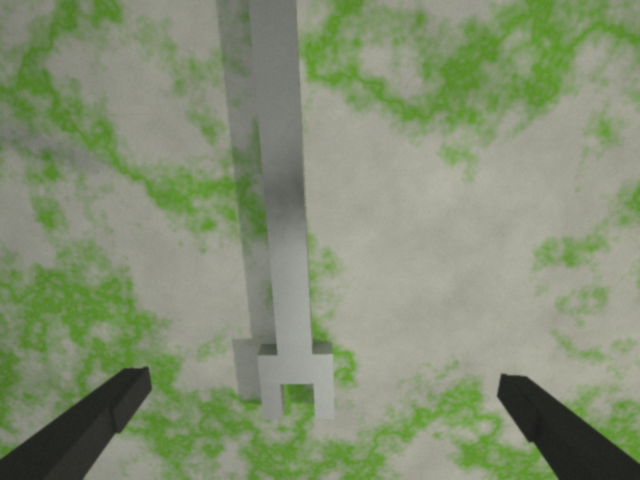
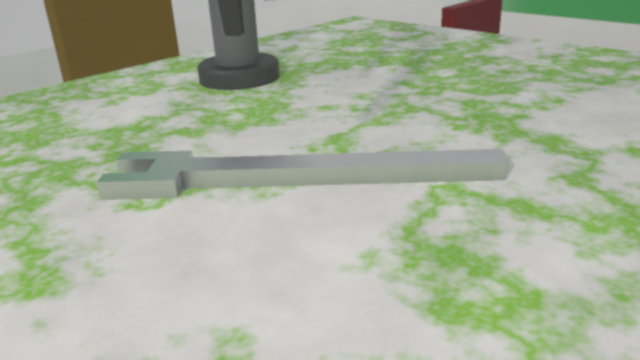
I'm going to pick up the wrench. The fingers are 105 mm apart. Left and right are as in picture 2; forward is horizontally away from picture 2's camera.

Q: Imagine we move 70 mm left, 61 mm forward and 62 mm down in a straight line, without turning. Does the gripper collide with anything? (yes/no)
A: no
